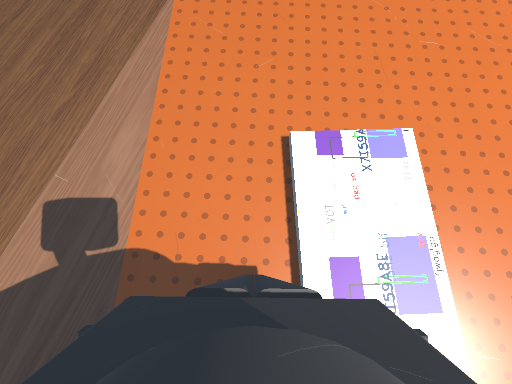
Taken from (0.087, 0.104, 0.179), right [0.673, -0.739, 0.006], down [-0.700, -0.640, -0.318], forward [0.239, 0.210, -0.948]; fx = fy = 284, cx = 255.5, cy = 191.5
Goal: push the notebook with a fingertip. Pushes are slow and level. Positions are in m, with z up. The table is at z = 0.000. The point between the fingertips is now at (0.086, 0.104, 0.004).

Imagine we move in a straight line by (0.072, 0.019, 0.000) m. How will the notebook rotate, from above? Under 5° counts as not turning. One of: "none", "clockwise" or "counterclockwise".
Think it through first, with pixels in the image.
The push goes from (254, 288) to (306, 183).
In the image, it goes mostly up.
The center of mass is at (363, 225).
The push's line passes left of the center of mass.
Pushing up, left of the center of mass, turns it clockwise.
Answer: clockwise

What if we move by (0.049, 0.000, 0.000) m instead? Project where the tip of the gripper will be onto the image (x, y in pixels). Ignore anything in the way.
(306, 228)
